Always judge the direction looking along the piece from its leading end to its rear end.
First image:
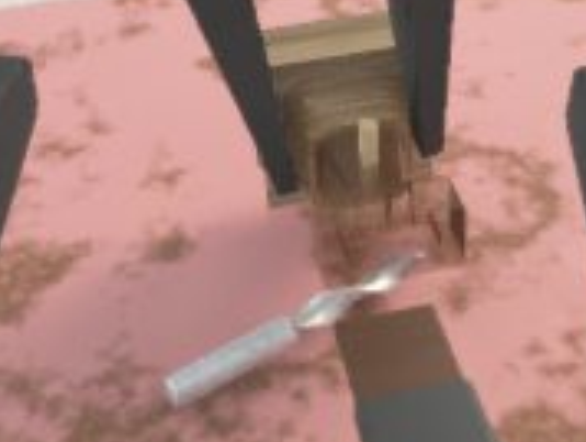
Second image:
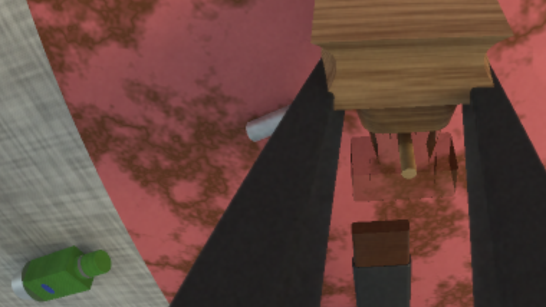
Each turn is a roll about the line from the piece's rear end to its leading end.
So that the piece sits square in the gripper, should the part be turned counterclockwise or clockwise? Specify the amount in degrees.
Counterclockwise, 6 degrees
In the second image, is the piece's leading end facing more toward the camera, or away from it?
Away
